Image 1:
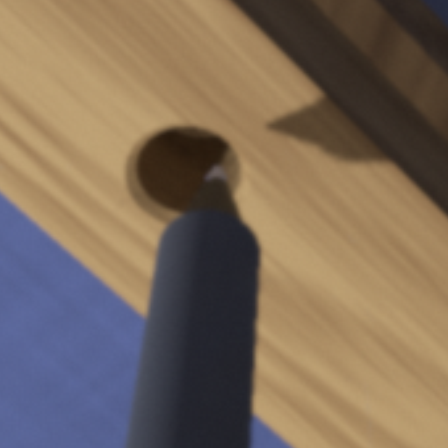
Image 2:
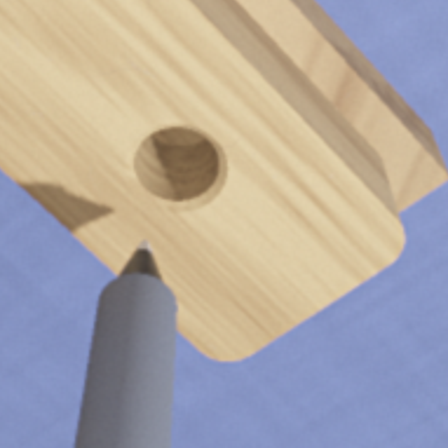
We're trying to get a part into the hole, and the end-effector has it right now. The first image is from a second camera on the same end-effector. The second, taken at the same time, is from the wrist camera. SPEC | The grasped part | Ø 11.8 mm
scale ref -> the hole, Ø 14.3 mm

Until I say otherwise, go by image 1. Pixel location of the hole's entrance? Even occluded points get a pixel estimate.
(187, 176)
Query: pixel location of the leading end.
(218, 169)
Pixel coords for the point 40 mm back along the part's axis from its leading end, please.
(192, 405)
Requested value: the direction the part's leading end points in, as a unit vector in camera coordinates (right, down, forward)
[0.06, -0.44, 0.90]
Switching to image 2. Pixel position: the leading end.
(144, 242)
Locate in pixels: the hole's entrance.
(176, 169)
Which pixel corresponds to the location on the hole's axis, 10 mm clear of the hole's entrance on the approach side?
(174, 201)
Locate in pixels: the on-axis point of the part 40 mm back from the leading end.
(124, 426)
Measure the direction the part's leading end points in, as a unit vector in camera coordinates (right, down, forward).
[0.06, -0.44, 0.90]
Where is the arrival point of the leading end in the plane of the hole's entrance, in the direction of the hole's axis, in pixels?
(147, 209)
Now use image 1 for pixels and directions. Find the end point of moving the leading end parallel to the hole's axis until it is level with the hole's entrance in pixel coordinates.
(222, 127)
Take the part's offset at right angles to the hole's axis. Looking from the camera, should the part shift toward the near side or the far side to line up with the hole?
Far side
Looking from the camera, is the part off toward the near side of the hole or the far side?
Near side
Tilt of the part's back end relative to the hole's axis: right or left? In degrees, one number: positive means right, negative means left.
0
